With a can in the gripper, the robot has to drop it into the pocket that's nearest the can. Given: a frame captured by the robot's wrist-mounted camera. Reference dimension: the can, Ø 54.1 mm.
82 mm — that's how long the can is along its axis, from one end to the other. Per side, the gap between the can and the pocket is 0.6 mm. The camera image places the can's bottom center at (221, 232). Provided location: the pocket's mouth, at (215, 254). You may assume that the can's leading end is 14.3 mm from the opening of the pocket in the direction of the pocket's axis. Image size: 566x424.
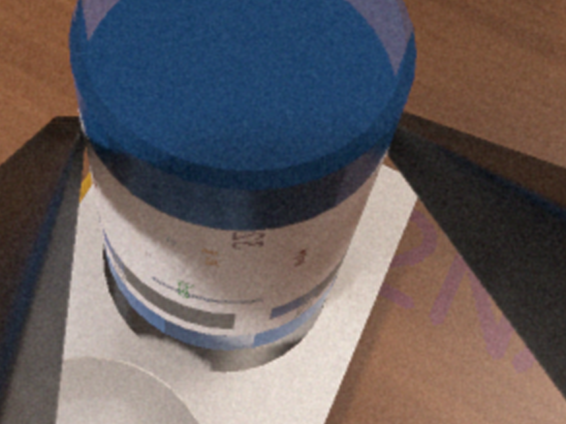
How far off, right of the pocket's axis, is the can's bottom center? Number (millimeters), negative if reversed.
+0.2
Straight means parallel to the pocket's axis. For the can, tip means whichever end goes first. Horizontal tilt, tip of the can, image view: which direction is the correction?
Left
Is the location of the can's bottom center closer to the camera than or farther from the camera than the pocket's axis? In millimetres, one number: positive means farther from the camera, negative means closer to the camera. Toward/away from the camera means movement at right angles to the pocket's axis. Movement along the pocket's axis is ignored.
-0.3
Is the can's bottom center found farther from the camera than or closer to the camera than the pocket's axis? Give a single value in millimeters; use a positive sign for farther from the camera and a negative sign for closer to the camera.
-0.3
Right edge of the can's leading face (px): (330, 255)
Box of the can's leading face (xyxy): [114, 137, 331, 342]
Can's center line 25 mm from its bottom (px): (225, 185)
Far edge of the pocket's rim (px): (234, 155)
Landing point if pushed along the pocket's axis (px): (216, 255)
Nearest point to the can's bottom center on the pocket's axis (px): (220, 231)
